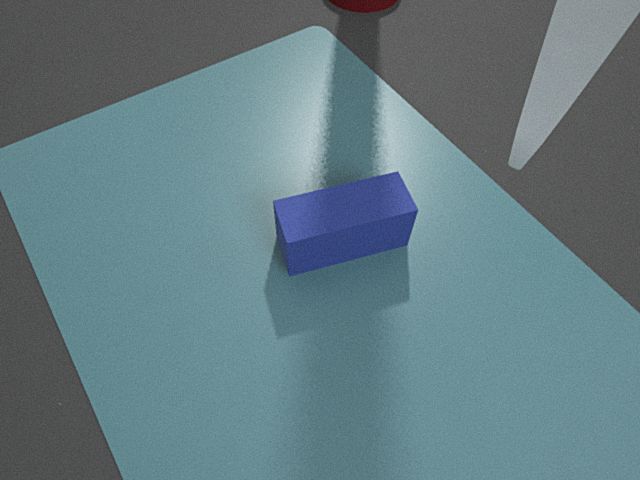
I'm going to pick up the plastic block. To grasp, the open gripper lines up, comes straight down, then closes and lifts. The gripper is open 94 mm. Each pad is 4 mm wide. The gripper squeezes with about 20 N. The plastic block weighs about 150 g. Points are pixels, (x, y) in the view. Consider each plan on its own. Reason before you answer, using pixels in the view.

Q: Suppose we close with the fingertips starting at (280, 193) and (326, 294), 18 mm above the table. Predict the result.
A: Way in: clear.
The fingers overlap it by 28 mm from their tips.
Width at the pads: 37 mm
Once gripped, the pads press on it head-on.
Weight: about 150 g
Center of mass: (343, 224), 33 mm horizontally from the middle of where it's gripped
The pads can hold that.
Answer: It's held firmly, and lifts cleanly.

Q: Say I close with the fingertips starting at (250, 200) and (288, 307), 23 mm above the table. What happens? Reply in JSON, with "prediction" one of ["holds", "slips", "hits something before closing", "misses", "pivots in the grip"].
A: Way in: clear.
Between the pads: nothing. They close 9 mm to the side of it.
Answer: {"prediction": "misses"}

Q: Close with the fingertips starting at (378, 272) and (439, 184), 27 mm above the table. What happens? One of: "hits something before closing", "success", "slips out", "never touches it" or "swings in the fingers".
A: Way in: clear.
The fingers overlap it by 19 mm from their tips.
They meet a corner or a slope.
That's too steep for friction to hold.
Answer: slips out

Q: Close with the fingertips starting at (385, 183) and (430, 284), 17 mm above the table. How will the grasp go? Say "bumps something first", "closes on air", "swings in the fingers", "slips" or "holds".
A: Way in: clear.
The fingers overlap it by 29 mm from their tips.
Width at the pads: 37 mm
Once gripped, the pads press on it head-on.
Weight: about 150 g
Center of mass: (343, 224), 47 mm horizontally from the middle of where it's gripped
The pads can hold that.
Answer: holds

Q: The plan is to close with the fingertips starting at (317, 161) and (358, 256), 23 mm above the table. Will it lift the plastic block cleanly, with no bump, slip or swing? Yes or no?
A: Way in: clear.
The fingers overlap it by 23 mm from their tips.
Width at the pads: 36 mm
Once gripped, the pads press on it head-on.
Weight: about 150 g
Center of mass: (343, 224), 1 mm horizontally from the middle of where it's gripped
The pads can hold that.
Answer: Yes

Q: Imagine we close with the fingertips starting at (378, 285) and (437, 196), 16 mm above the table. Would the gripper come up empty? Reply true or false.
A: Way in: clear.
The fingers overlap it by 30 mm from their tips.
They meet a corner or a slope.
That's too steep for friction to hold.
Answer: true

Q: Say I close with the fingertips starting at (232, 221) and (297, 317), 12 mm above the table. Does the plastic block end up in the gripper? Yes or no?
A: Way in: clear.
Between the pads: nothing. They close 12 mm to the side of it.
Answer: No

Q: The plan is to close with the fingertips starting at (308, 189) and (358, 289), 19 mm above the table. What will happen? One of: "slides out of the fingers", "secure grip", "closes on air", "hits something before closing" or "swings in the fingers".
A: Way in: clear.
The fingers overlap it by 27 mm from their tips.
Width at the pads: 36 mm
Once gripped, the pads press on it head-on.
Weight: about 150 g
Center of mass: (343, 224), 11 mm horizontally from the middle of where it's gripped
The pads can hold that.
Answer: secure grip
